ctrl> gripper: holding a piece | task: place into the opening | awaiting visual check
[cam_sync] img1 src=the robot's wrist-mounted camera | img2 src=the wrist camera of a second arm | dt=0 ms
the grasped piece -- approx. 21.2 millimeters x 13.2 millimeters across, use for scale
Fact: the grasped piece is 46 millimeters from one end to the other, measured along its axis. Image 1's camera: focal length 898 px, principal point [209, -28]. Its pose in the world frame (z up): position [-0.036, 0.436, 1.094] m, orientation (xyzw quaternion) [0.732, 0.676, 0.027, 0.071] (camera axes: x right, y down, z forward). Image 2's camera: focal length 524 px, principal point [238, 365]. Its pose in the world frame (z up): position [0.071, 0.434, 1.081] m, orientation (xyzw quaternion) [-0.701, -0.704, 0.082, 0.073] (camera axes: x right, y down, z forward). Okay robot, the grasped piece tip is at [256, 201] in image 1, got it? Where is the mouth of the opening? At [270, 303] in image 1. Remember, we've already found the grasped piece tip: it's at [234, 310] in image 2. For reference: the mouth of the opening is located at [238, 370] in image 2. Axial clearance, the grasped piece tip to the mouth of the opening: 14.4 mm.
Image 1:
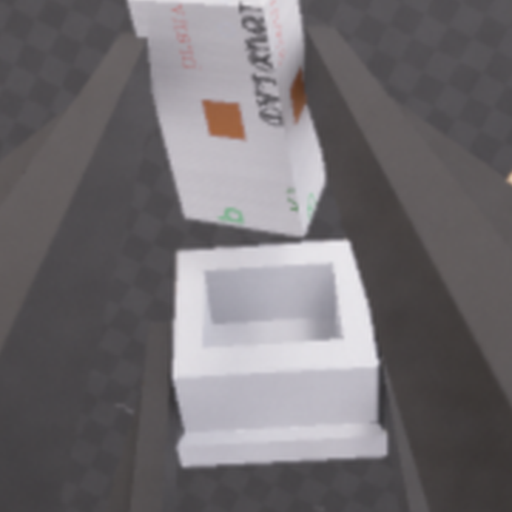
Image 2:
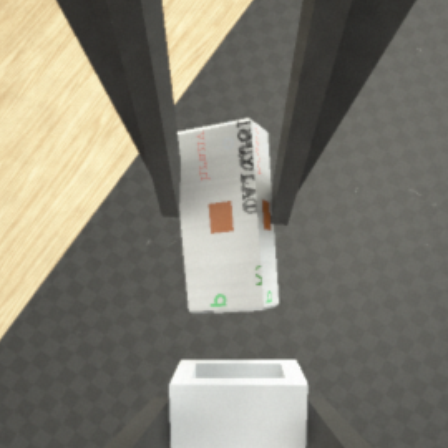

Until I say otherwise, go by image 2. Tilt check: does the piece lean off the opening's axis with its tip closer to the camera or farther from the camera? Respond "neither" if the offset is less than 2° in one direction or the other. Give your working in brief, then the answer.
If it were straight, the piece would be seen about 82° from end-on
It's seen about 87° from end-on
Its back end leans 87 - 82 = 5° farther from the camera, so its tip points closer to the camera
So: Closer
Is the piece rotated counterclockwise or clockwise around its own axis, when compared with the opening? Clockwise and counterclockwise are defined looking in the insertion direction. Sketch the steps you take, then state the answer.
Across its tip, its midline runs from [202, 312] to [269, 308]
Matched to the opening, that would run from [198, 313] to [270, 307]
So it's rolled about 21° clockwise
So: Clockwise
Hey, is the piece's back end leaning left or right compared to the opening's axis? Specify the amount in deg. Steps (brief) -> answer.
Tip at [234, 310]
30 mm back along its center line: [225, 196]
If it were straight, that would be at [234, 195]
The difference has a component of 8.9 px left
At about 3.82 px/mm, that's 8.9 / 3.82 = 2.3 mm
Its back end leans asin(2.3 / 30) = 4° that way, so its tip points right
So: 4° left
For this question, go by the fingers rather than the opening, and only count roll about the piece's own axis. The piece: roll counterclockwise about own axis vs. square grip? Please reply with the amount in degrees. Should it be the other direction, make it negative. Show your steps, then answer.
Across its tip, its midline runs from [202, 312] to [269, 308]
Square in the fingers, that would run from [198, 313] to [270, 307]
So it's rolled about 21° clockwise
So: -21
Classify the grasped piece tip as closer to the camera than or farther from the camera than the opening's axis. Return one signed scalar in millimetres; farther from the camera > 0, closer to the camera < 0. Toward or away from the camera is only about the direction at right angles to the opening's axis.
10.2
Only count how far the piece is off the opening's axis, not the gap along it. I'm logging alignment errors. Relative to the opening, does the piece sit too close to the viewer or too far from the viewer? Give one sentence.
It sits too far from the viewer.
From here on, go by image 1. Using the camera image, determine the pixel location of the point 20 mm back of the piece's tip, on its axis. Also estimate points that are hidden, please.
[237, 112]
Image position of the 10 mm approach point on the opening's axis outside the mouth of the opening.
[266, 266]
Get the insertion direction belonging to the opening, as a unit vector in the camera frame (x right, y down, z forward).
[0.10, 0.82, 0.56]
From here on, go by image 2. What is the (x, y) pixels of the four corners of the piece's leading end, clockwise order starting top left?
[193, 313], [210, 310], [275, 306], [262, 310]
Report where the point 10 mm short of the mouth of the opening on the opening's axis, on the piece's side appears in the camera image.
[238, 332]
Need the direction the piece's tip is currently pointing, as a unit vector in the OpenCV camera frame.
[0.08, 0.98, 0.16]
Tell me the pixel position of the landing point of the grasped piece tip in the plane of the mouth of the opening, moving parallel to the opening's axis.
[234, 361]
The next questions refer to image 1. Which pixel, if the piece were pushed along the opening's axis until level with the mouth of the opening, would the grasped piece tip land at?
[261, 255]
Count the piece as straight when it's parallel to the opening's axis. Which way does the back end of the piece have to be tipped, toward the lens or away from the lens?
Toward the lens
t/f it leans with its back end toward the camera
false
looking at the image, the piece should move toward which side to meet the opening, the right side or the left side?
the right side
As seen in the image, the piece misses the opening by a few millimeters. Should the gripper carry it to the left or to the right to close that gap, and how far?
To the right, 0.7 mm
